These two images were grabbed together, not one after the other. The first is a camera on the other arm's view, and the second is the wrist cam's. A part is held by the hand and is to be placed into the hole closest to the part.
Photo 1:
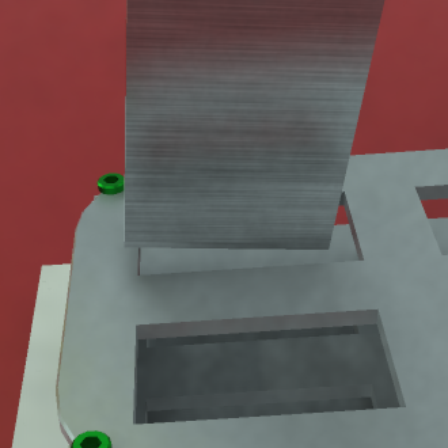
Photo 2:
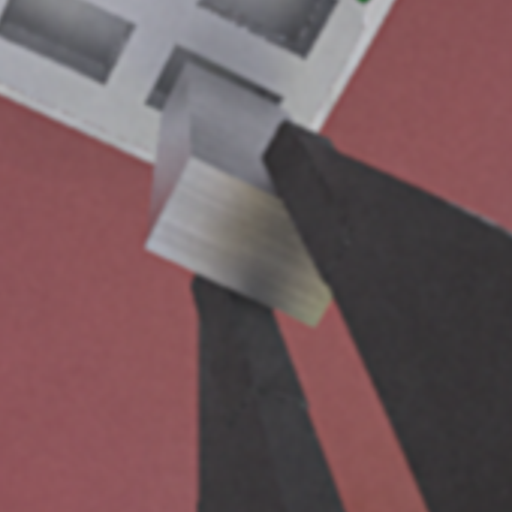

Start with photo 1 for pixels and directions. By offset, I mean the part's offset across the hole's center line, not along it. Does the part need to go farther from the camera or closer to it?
Closer to the camera, by 0.9 mm.
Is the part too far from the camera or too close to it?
Too far from the camera, by 0.9 mm.
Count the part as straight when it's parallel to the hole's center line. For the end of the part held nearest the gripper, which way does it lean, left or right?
right
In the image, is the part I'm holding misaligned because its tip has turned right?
No
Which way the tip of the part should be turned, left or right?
It should be turned to the right.
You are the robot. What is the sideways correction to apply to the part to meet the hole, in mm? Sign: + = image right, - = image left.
+3.4 mm
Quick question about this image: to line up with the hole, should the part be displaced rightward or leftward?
It should be displaced rightward.
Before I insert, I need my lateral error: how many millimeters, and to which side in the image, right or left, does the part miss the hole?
3.4 mm, left
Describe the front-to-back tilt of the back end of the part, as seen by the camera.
Leaning toward the camera
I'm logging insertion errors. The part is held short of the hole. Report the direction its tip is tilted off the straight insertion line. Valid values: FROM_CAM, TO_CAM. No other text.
FROM_CAM
